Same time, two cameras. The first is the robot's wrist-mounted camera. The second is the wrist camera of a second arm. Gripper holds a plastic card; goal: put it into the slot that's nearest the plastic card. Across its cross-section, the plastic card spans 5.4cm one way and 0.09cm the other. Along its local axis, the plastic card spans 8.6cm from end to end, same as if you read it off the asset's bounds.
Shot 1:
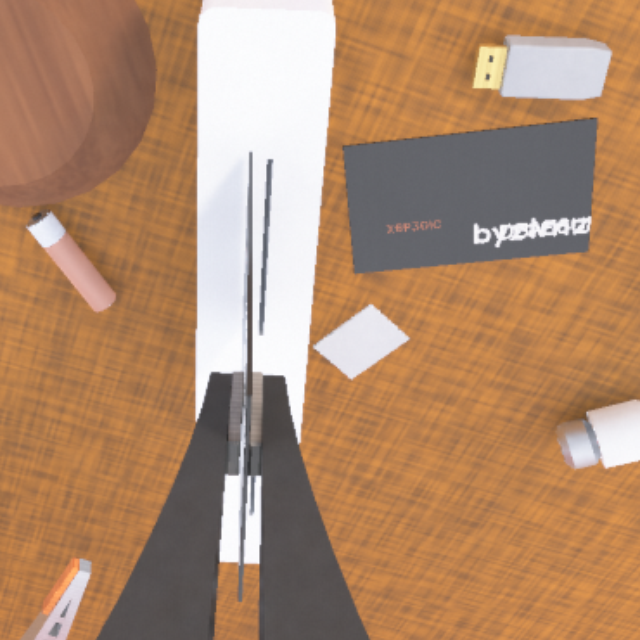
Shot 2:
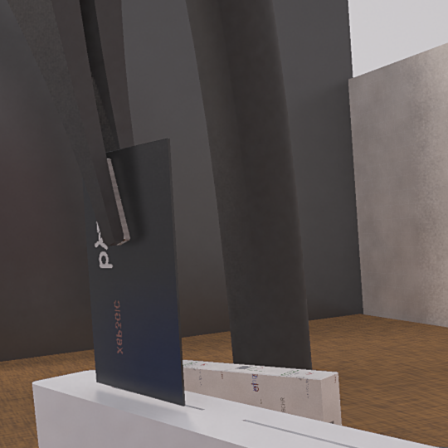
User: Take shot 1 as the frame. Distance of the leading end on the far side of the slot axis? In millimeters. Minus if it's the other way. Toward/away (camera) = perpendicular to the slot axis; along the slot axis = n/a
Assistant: -3.4

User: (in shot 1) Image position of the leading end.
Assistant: (247, 244)

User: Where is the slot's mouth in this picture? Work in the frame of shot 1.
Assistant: (265, 252)

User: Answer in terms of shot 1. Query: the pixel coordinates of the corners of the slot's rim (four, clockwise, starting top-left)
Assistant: (266, 162), (272, 162), (263, 332), (258, 332)

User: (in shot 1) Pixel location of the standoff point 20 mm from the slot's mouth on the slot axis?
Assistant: (264, 297)

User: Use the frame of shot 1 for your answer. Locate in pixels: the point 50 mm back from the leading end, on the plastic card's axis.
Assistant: (245, 374)

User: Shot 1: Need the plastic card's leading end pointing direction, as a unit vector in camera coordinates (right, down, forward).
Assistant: [0.03, -0.55, 0.84]

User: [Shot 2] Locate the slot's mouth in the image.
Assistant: (153, 397)

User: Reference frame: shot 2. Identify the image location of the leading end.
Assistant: (136, 393)

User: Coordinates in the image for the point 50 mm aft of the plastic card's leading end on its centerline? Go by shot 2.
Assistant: (127, 252)

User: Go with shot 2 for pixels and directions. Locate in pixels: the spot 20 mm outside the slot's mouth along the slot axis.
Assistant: (148, 341)

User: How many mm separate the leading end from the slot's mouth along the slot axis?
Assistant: 1.8 mm

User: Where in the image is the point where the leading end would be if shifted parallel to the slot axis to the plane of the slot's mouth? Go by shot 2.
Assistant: (137, 398)

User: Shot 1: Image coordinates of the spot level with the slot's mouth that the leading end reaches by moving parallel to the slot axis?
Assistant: (247, 240)

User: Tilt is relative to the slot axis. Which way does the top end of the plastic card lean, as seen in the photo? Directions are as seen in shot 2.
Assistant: Right
